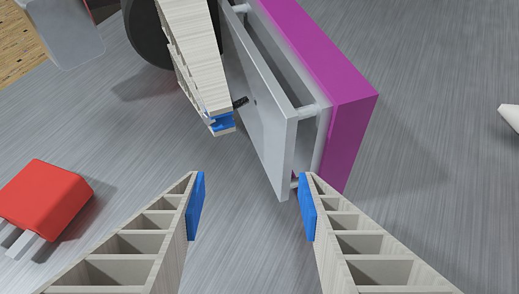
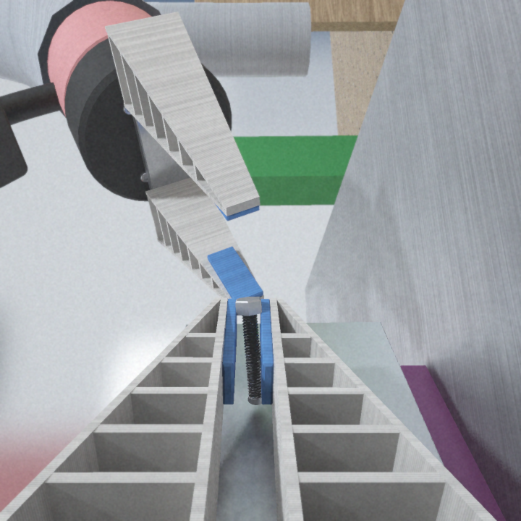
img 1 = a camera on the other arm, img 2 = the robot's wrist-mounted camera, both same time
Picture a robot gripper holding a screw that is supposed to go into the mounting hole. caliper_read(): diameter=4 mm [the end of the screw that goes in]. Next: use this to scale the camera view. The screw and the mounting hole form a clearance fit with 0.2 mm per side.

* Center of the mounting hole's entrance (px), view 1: (255, 101)
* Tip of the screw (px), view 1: (247, 99)
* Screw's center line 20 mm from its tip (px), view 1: (214, 115)
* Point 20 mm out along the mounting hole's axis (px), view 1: (216, 111)
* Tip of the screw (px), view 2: (256, 396)
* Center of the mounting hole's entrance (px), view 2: (256, 399)
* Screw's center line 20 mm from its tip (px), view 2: (249, 318)
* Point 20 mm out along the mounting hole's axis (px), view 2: (255, 334)
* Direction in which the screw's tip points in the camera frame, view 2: [0.08, 0.99, 0.10]
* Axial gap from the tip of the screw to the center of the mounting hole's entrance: 3 mm
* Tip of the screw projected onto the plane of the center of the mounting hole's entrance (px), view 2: (256, 406)
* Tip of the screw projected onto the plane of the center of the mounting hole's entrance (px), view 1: (253, 97)

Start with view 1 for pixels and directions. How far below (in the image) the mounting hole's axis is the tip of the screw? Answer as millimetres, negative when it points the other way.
-2

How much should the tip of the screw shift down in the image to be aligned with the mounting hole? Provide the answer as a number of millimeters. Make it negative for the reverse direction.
2

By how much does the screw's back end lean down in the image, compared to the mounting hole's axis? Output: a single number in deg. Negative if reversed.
10.5

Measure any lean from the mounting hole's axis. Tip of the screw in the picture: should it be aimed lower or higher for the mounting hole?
lower

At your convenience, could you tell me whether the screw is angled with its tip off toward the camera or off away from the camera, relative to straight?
Away

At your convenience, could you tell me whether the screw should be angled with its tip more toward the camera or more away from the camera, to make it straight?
Toward

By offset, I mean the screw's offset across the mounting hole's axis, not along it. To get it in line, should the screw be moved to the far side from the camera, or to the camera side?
To the camera side, 2 mm.
